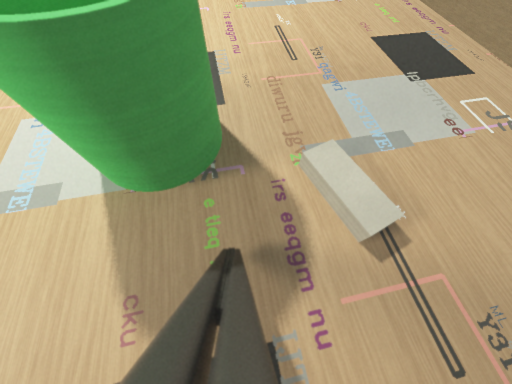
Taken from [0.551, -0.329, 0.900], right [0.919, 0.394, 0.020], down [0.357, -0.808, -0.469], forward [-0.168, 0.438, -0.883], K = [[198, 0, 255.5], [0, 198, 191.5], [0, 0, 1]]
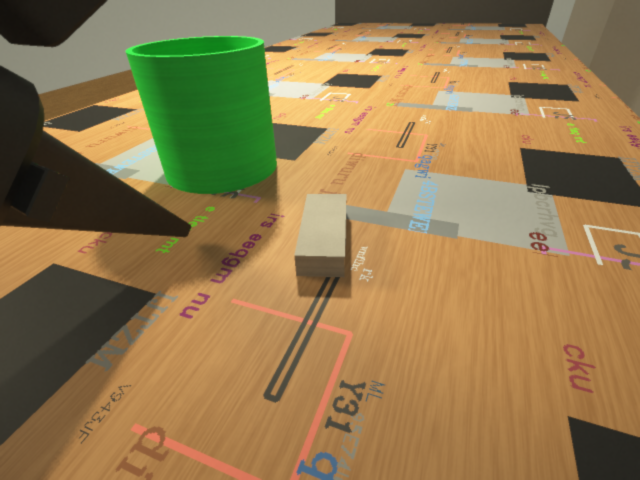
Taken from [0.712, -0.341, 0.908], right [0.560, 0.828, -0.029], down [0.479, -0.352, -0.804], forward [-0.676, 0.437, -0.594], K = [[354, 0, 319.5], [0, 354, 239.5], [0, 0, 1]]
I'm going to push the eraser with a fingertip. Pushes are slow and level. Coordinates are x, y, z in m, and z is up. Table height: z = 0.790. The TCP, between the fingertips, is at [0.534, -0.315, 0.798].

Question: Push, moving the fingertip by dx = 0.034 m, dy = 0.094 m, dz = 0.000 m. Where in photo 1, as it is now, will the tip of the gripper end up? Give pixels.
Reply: [339, 143]

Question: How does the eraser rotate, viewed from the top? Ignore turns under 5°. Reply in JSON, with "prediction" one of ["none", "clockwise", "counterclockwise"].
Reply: {"prediction": "clockwise"}
